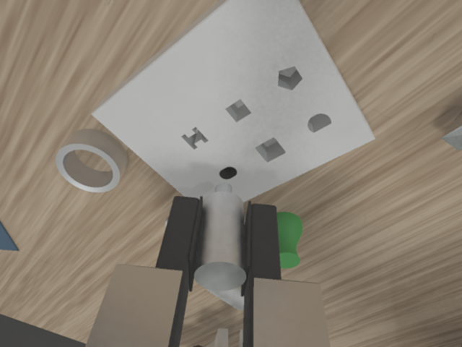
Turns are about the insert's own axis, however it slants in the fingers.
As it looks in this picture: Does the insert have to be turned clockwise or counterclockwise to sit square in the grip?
Clockwise
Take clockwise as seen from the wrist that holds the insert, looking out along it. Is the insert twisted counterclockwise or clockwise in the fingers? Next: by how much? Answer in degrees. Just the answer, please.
Counterclockwise, 17°
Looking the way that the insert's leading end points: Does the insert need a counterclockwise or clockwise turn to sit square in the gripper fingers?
Clockwise
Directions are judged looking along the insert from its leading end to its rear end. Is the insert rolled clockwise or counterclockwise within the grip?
Clockwise
